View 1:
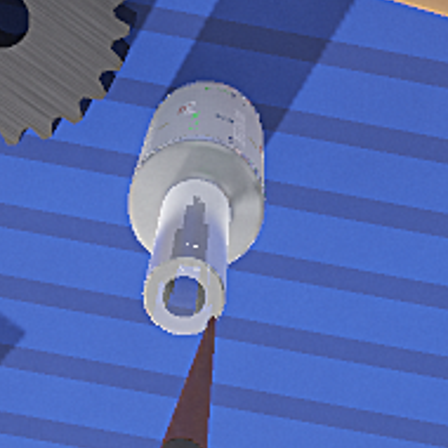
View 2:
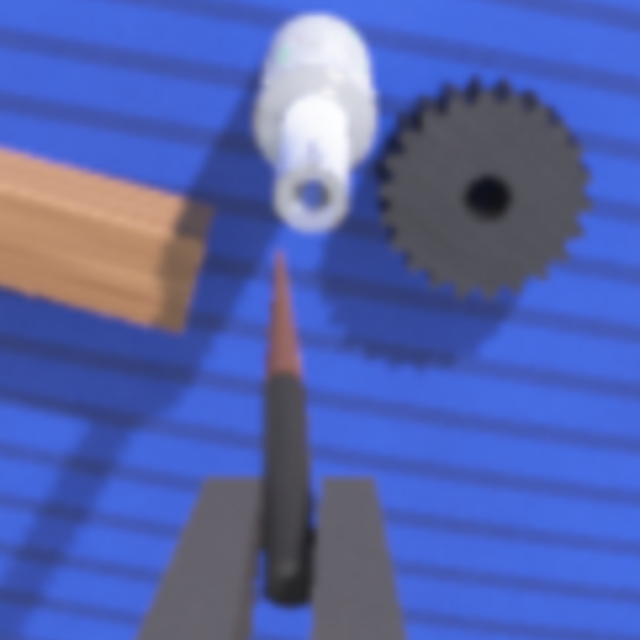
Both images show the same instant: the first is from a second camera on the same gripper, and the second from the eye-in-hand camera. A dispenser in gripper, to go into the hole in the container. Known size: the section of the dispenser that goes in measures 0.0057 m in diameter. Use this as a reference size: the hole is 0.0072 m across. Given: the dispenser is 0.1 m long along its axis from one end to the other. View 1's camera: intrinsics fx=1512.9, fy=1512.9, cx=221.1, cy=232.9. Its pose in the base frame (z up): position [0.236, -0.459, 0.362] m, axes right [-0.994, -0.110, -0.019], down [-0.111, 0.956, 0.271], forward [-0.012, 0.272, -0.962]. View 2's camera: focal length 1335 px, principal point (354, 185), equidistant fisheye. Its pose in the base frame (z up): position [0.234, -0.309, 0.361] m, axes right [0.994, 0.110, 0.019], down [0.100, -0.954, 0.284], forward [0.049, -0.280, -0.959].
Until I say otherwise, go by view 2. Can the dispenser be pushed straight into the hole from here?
No. Tilt the dispenser's back end 3° left, pivoting on its tip. Shift the dispenser 4.9 mm right and 3.7 mm towards the camera. Then slide it straight in.
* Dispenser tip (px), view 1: (212, 319)
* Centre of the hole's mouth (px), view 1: (184, 296)
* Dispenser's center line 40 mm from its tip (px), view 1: (190, 419)
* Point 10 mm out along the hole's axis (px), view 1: (181, 316)
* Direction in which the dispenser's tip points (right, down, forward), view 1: [0.06, -0.26, 0.96]
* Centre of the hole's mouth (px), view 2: (311, 198)
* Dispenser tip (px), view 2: (279, 253)
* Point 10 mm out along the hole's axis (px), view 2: (310, 214)
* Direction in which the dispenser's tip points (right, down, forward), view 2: [-0.06, -0.30, 0.95]
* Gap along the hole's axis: 21.1 mm
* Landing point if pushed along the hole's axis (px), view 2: (283, 215)
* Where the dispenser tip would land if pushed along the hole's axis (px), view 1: (215, 277)
